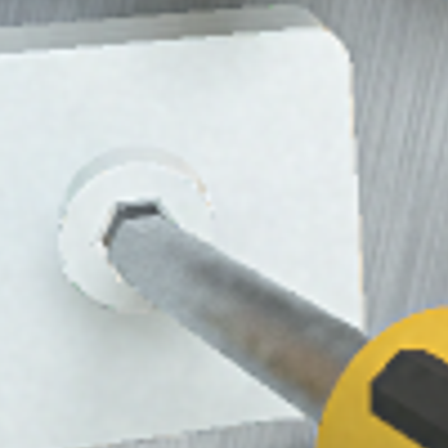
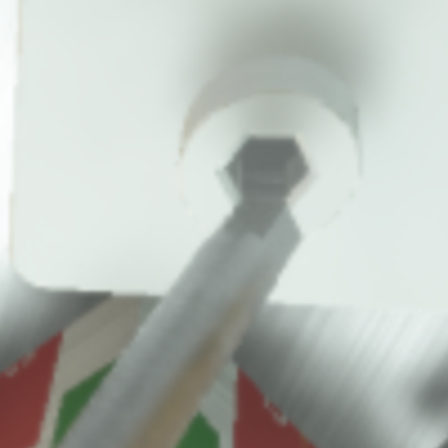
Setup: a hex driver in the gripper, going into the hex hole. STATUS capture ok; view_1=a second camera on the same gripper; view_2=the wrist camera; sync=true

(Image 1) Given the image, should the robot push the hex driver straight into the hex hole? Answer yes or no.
No. Tilt the hex driver's tail end 16 degrees left, pivoting on its tip. Move the hex driver 2 mm to the far side. Then slide it straight in.

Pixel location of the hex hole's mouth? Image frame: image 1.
[138, 238]

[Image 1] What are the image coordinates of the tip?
[140, 248]

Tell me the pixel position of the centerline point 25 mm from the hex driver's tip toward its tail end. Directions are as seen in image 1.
[203, 288]

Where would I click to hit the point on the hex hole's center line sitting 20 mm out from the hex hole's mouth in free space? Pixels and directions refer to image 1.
[143, 280]

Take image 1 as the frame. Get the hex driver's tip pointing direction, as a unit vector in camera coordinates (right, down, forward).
[-0.52, -0.04, 0.85]

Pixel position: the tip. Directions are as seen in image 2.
[262, 228]

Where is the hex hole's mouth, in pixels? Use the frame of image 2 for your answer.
[267, 172]

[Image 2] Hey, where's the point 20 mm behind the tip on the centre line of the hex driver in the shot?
[209, 308]

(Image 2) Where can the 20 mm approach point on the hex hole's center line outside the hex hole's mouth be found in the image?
[264, 244]

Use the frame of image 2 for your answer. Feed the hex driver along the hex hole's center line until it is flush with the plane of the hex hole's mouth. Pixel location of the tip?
[264, 186]

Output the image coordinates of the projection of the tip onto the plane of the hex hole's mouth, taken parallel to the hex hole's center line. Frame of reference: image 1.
[138, 225]

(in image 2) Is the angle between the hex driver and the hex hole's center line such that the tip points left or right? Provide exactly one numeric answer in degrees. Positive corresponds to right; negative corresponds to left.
16

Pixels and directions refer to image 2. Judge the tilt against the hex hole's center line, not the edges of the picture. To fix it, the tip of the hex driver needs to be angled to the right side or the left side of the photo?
It needs to be angled to the left side.

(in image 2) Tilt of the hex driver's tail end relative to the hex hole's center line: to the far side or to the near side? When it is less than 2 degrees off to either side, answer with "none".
none
